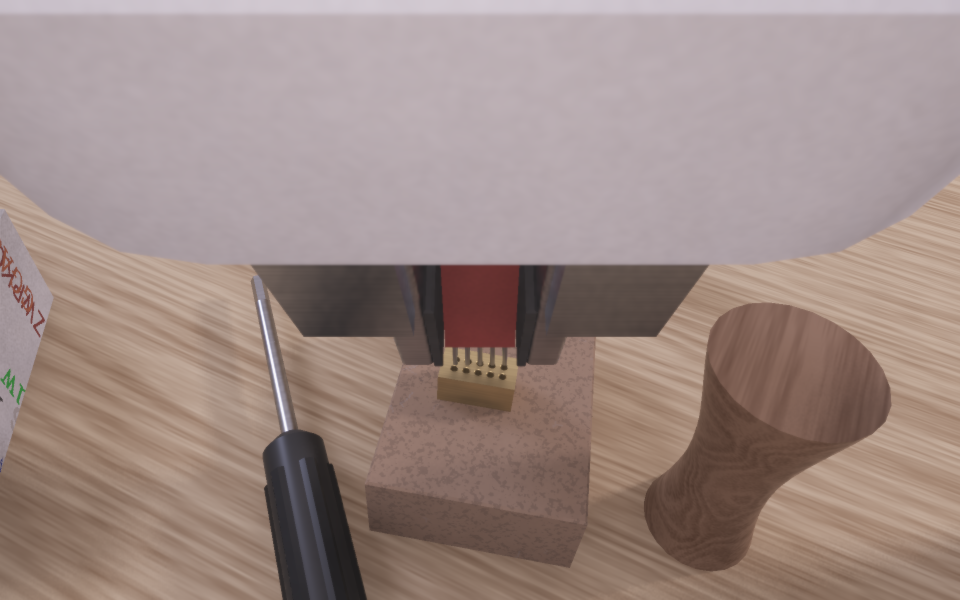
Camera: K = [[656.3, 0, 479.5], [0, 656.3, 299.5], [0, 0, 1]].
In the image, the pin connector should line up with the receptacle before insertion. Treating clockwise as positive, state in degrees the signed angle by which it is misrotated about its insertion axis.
-9°
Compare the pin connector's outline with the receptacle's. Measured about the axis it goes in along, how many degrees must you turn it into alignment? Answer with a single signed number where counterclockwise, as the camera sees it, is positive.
-9 degrees
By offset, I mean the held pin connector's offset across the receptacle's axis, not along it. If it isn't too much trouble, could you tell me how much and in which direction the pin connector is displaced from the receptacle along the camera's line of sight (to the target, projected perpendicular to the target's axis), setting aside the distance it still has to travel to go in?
1 mm away from the camera
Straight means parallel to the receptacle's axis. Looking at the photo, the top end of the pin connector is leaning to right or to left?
left
